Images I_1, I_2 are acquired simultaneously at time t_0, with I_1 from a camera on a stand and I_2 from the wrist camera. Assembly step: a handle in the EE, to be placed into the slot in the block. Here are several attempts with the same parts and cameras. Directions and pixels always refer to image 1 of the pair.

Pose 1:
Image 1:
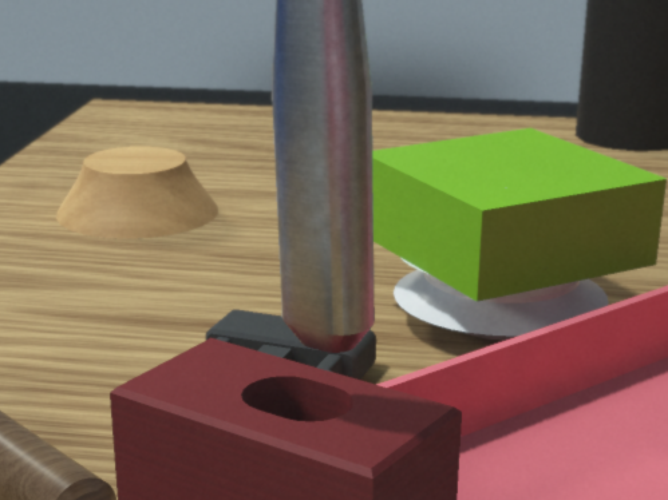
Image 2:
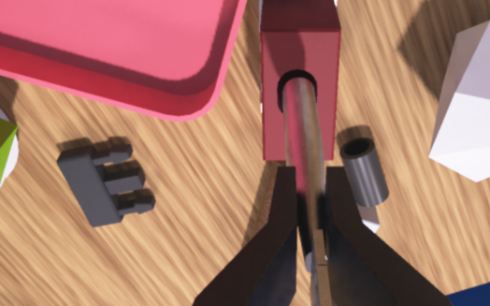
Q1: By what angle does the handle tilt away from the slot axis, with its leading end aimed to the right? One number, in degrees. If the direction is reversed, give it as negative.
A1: 2

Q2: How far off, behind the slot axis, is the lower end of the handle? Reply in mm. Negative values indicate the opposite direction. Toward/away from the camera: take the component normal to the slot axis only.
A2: -3

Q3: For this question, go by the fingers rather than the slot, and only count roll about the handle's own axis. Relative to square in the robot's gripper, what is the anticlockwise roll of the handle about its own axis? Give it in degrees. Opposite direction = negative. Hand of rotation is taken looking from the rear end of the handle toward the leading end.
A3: 0
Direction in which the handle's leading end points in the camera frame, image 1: [0.04, 0.89, 0.45]

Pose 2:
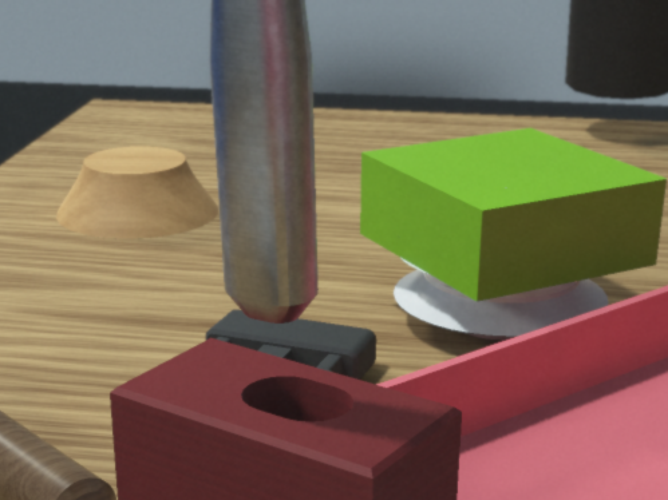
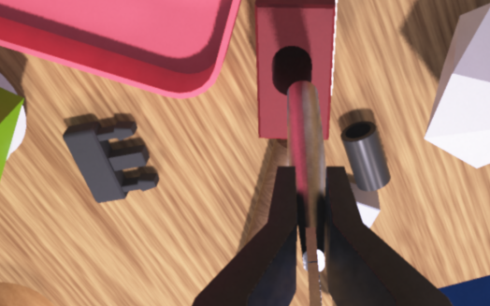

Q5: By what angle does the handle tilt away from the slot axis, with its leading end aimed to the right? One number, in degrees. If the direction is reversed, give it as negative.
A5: 2

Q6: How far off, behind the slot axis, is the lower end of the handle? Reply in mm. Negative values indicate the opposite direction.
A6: -3

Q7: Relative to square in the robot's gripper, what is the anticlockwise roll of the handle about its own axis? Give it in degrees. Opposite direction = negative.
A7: 6
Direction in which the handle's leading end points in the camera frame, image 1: [0.03, 0.87, 0.49]

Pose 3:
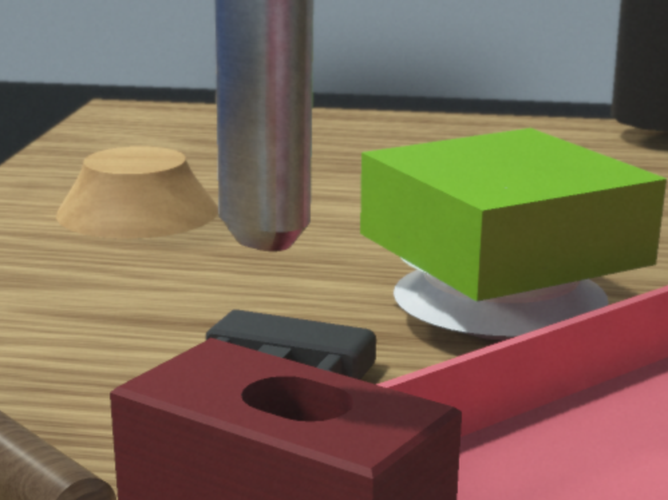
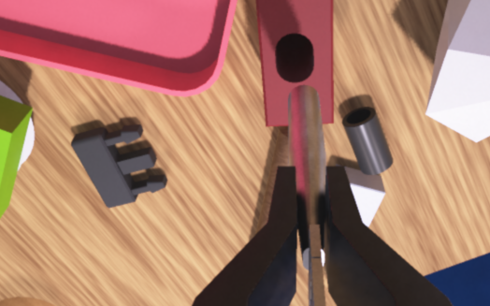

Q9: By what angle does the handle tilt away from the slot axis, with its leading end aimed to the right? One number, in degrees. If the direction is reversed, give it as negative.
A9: -1

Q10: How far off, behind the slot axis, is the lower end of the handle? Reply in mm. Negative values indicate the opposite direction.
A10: 1

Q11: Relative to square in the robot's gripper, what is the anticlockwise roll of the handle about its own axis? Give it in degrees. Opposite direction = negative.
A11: 1
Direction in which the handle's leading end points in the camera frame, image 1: [-0.01, 0.89, 0.45]

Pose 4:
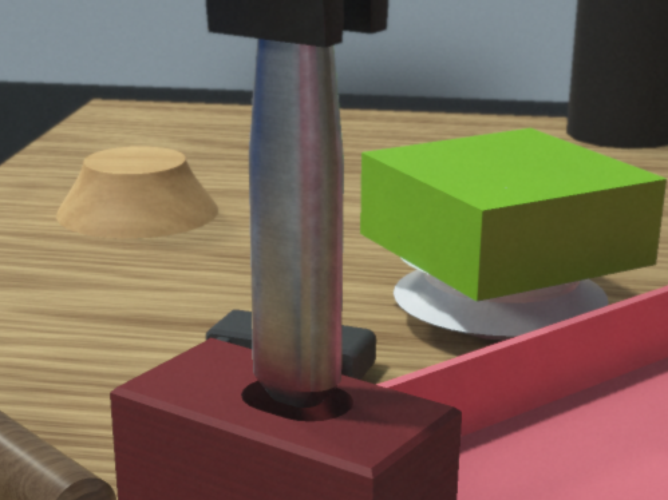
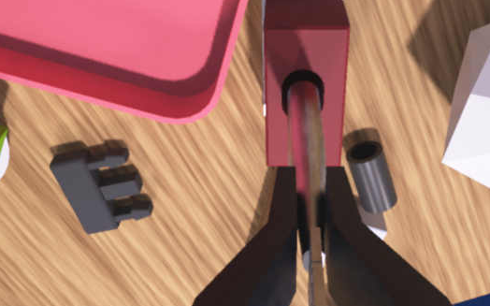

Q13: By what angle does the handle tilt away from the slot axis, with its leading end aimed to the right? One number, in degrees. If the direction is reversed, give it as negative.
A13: 0

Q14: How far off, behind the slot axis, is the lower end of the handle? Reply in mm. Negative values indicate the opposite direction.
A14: 0

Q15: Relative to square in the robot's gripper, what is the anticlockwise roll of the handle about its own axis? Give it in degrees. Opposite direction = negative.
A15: 0
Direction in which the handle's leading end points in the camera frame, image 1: [0.01, 0.90, 0.45]

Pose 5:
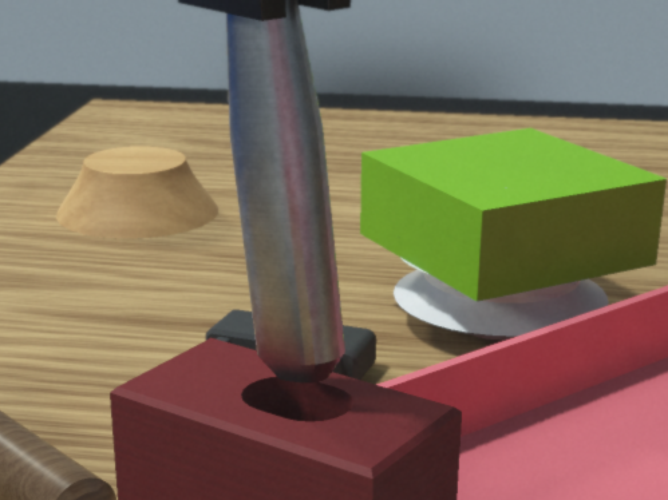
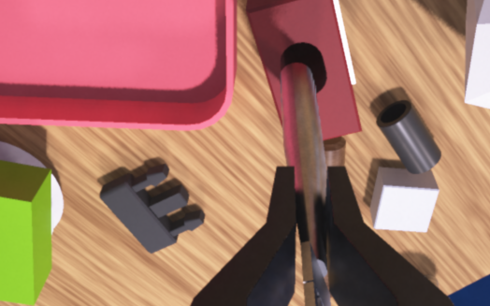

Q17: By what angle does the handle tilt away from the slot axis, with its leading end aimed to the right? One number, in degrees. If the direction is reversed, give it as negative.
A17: 6

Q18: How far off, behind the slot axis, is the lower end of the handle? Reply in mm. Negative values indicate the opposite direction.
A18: 2

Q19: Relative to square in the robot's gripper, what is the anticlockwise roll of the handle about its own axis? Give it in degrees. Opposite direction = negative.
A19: 16
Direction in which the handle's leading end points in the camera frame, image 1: [0.11, 0.92, 0.37]

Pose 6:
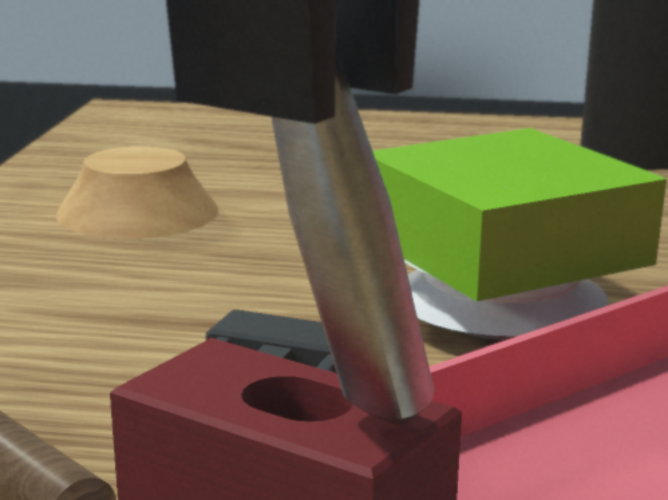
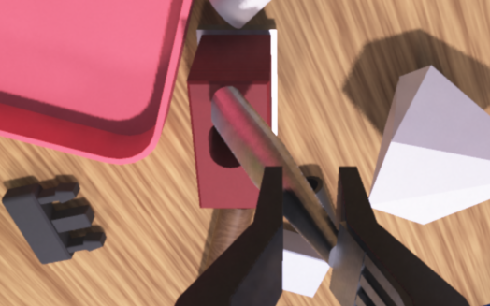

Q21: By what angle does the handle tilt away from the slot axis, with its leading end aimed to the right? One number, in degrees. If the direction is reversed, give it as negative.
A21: 12

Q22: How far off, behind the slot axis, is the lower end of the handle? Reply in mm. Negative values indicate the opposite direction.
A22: -9

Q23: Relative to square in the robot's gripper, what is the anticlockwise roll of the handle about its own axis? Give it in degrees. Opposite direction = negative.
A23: -5
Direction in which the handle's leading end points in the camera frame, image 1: [0.24, 0.68, 0.70]
